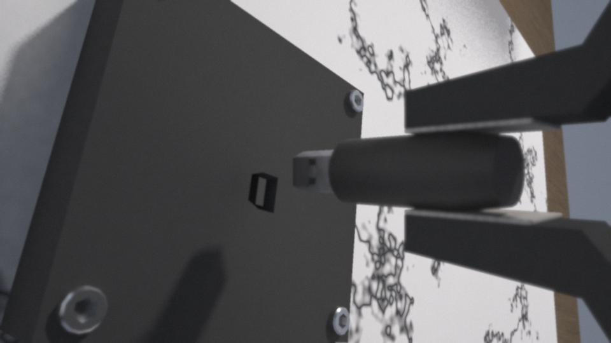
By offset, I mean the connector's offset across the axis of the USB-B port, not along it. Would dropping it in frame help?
Yes
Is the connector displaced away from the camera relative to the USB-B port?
No
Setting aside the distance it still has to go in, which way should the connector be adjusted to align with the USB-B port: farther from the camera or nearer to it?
Farther
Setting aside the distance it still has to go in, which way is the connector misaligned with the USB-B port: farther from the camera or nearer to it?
Nearer
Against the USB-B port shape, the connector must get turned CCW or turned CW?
CW
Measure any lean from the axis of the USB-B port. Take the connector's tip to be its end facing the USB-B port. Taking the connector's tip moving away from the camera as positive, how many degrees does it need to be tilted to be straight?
-5°
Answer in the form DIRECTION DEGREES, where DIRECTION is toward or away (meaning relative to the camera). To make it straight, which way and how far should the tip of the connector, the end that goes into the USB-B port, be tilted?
toward 5
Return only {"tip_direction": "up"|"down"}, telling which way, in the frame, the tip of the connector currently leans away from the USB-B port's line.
{"tip_direction": "up"}
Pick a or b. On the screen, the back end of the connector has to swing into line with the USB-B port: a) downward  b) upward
b
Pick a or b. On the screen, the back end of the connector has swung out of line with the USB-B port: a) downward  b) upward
a
